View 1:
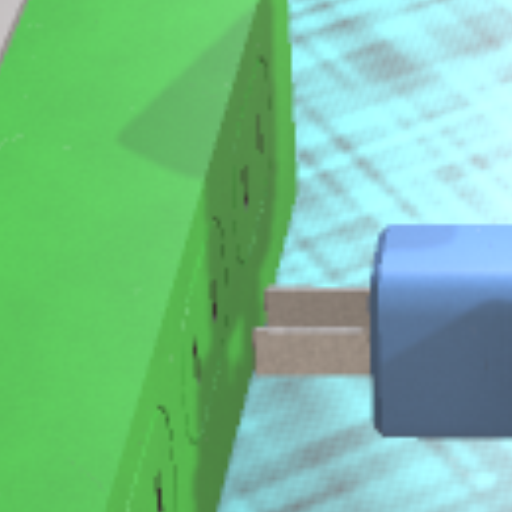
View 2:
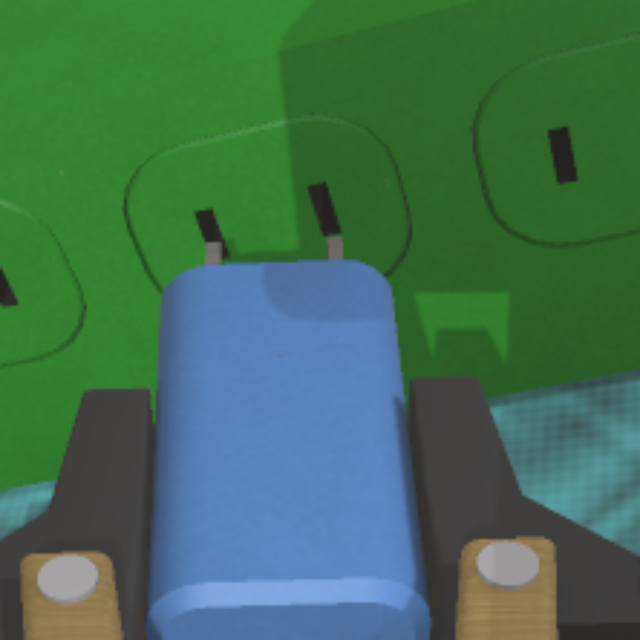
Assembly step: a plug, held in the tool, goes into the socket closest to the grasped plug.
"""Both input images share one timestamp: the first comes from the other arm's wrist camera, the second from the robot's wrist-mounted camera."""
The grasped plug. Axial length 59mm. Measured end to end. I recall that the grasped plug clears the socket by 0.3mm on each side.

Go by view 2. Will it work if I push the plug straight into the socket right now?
No. Tilt the plug's tail end 3° left and 3° to the far side, pivoting on its tip. Turn it 15° counterclockwise, as seen from its tail end. Shift the plug 0.9 mm left. Then slide it straight in.
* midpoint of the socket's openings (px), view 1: (205, 330)
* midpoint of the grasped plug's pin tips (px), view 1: (259, 330)
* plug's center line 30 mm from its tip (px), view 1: (485, 331)
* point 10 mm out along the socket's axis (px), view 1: (279, 335)
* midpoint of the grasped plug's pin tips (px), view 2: (274, 262)
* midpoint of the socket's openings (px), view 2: (267, 222)
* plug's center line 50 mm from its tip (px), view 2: (286, 611)
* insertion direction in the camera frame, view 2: [0.06, -0.74, 0.67]
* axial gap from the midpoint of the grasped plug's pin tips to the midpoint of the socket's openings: 7.2 mm
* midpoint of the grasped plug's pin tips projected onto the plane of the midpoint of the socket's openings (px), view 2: (276, 220)
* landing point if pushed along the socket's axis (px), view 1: (206, 326)
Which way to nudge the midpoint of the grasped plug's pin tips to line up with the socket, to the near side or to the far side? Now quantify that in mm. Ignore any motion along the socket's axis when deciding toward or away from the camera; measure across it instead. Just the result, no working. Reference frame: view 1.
near side, 0.7 mm
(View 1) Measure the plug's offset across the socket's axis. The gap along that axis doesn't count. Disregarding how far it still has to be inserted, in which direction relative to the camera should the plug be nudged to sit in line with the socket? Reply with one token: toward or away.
toward
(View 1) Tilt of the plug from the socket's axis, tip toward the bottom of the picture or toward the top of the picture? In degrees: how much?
down, 3°
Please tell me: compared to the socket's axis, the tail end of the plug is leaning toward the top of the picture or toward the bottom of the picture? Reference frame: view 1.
up
